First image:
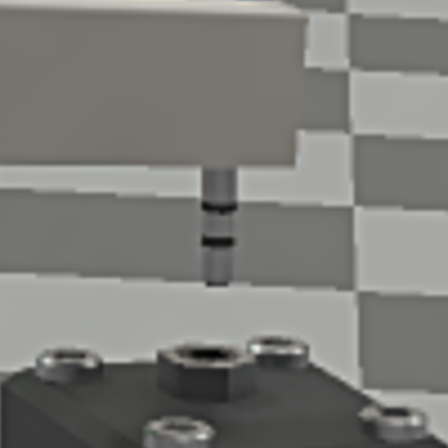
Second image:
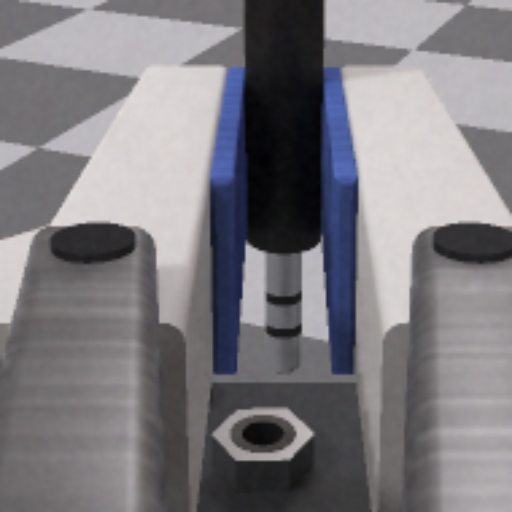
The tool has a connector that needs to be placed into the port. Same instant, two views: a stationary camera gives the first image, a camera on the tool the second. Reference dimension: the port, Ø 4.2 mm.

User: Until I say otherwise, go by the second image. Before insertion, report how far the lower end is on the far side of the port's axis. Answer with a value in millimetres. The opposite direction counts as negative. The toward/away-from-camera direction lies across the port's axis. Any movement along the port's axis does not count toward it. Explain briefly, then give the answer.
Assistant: The second image: lower end at (283, 367), port at (262, 433)
The first image: lower end at (216, 284), port at (208, 354)
Let g be the gap along the axis, d the offset away from the second image's camera, and s the offset to the right in the second image
s ≈ 2.1 mm
In the second image it looks 6.4 mm out along the axis: 0.83 g + 0.56 d - 0.01 s = 6.4
In the first image it looks 0.7 mm across the axis (right is positive): 0.92 d + 0.4 s = 0.7
Solving: g = 7.8 mm, d = -0.2 mm
Final answer: -0.2
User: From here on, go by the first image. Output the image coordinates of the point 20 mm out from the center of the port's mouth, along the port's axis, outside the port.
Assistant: (213, 161)
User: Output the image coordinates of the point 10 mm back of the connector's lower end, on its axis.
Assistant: (219, 187)
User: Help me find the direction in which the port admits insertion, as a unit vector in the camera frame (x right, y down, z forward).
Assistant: [-0.08, 0.93, 0.37]
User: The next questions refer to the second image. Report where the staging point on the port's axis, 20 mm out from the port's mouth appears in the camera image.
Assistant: (261, 254)
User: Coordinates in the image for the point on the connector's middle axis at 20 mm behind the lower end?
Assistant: (283, 178)
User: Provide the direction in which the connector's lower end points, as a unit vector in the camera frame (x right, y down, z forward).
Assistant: [0.00, 0.93, 0.38]
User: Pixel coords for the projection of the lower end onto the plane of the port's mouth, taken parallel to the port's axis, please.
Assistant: (283, 434)
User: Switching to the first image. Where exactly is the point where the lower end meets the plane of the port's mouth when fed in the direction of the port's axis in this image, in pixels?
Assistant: (214, 359)
